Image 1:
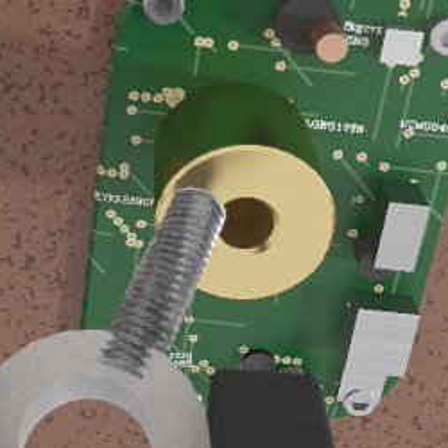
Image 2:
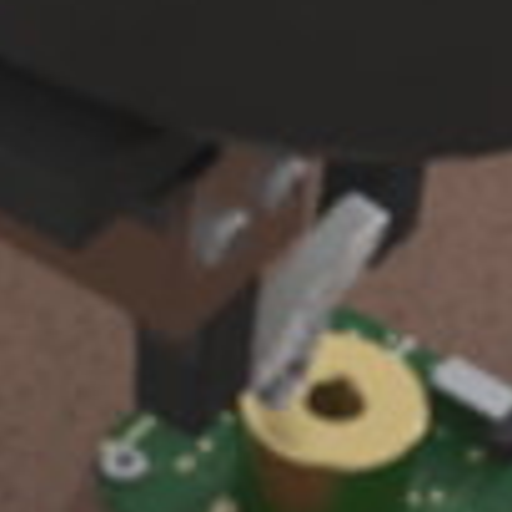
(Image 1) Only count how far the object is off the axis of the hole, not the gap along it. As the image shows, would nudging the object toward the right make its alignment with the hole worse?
No
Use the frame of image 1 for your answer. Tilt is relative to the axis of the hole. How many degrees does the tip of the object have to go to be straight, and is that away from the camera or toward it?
13°, away from the camera
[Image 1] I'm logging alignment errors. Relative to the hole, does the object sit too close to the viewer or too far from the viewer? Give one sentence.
It sits too close to the viewer.
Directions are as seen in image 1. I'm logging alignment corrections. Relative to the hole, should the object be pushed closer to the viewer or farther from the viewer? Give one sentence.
It should be pushed farther from the viewer.
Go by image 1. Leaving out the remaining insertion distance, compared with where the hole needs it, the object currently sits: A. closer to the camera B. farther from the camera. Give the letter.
A
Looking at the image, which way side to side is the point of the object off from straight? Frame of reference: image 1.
Right
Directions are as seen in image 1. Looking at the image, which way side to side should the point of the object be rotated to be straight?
Left
